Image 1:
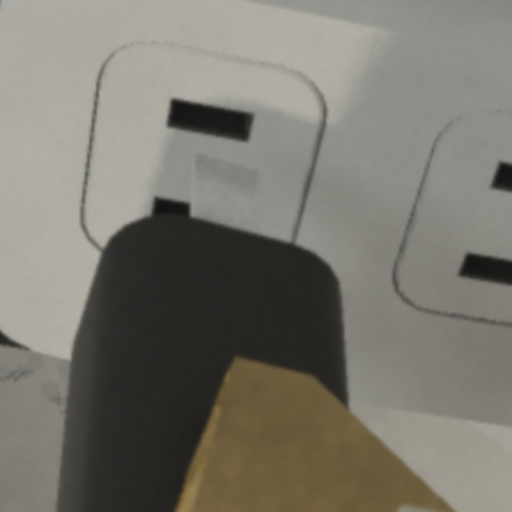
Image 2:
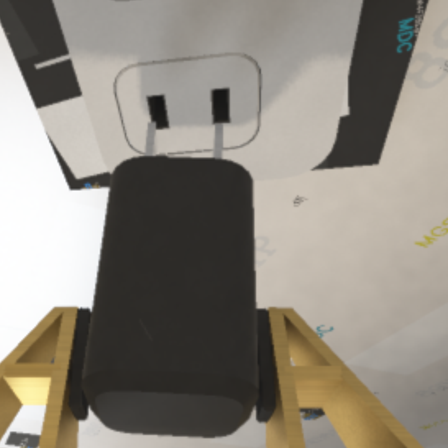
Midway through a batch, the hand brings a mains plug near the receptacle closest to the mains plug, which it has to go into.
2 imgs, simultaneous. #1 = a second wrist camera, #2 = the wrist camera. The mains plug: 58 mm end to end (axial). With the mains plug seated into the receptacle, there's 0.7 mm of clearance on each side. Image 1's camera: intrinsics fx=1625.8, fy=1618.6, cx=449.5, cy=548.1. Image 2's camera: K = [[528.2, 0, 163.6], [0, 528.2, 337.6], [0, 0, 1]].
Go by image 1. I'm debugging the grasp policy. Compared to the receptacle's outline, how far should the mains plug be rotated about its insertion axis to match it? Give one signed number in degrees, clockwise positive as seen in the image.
-7°
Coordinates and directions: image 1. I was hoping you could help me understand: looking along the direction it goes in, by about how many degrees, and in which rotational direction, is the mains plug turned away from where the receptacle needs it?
7° clockwise
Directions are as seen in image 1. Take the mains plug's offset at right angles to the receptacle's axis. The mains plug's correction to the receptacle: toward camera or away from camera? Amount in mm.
Away from camera, 0.7 mm.
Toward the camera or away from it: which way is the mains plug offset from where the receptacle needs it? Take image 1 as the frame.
Toward
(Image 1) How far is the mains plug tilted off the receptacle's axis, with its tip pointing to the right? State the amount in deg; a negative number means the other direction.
-1
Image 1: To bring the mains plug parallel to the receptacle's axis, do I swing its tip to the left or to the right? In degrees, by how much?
right, 1°
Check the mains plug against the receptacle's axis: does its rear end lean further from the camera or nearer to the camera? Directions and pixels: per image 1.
nearer
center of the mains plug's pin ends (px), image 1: (207, 214)
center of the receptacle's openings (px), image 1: (200, 169)
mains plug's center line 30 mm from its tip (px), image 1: (203, 421)
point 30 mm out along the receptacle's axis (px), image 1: (187, 371)
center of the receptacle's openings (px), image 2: (189, 109)
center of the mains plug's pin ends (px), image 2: (185, 135)
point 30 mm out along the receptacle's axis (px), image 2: (190, 227)
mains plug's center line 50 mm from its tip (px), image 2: (171, 368)
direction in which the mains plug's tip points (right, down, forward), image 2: [0.06, -0.88, 0.47]
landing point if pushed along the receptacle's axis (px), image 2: (184, 106)
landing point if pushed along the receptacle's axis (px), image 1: (210, 165)
